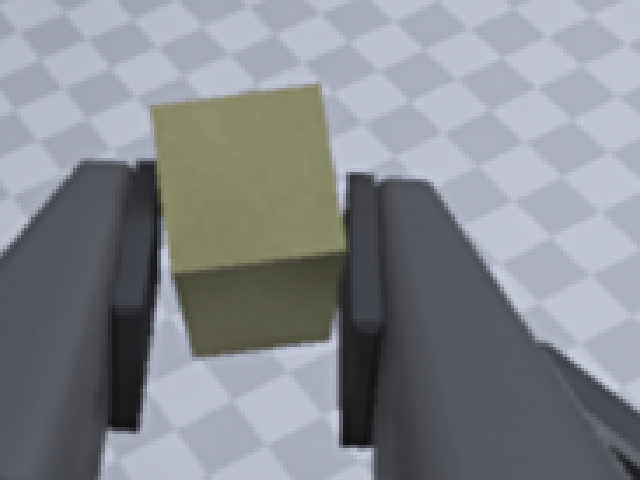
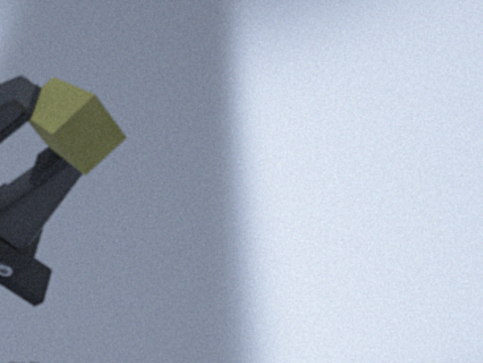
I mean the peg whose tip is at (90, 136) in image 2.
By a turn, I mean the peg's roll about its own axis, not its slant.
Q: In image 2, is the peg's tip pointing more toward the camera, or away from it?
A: toward
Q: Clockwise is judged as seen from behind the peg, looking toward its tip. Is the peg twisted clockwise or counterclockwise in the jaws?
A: counterclockwise
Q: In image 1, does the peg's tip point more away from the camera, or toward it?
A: away
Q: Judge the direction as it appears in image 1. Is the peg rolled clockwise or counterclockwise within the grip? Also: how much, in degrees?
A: 11° counterclockwise
